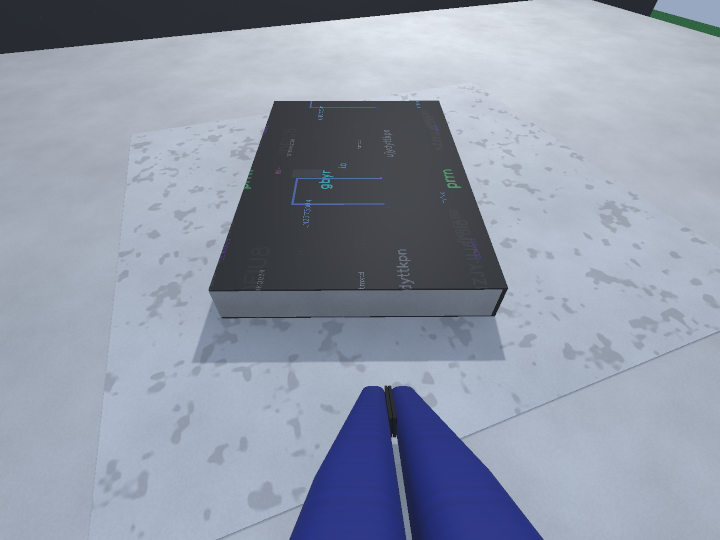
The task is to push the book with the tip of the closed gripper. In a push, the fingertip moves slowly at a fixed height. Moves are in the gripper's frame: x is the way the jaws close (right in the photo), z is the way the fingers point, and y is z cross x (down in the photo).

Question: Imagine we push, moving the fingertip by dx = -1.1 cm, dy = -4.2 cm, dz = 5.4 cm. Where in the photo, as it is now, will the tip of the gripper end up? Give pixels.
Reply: (357, 256)

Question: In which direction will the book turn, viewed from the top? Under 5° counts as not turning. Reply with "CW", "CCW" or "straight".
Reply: straight

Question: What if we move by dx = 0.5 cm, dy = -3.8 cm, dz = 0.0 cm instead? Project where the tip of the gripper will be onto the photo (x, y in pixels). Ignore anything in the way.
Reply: (403, 289)
